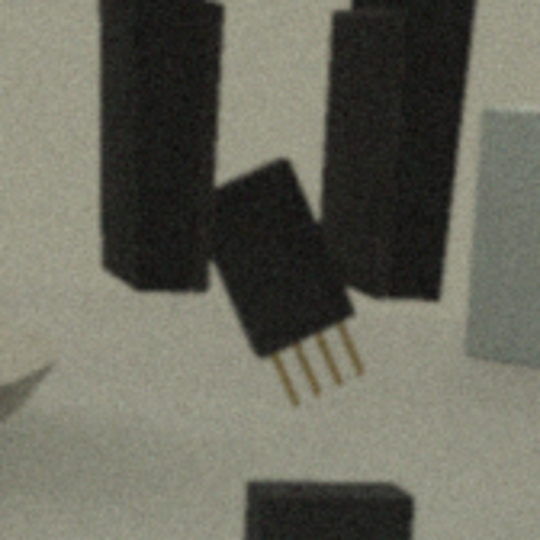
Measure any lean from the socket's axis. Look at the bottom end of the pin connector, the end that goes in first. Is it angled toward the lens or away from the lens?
away
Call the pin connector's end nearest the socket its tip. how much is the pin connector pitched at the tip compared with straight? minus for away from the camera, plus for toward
-6°
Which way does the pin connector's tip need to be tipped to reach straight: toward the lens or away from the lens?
Toward the lens, by 6°.
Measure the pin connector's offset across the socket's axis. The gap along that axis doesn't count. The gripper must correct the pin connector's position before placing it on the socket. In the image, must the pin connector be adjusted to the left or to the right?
To the right
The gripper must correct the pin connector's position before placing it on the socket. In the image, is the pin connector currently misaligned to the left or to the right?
To the left
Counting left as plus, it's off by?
0.8 mm
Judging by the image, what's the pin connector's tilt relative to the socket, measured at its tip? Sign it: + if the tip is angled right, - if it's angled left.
26°
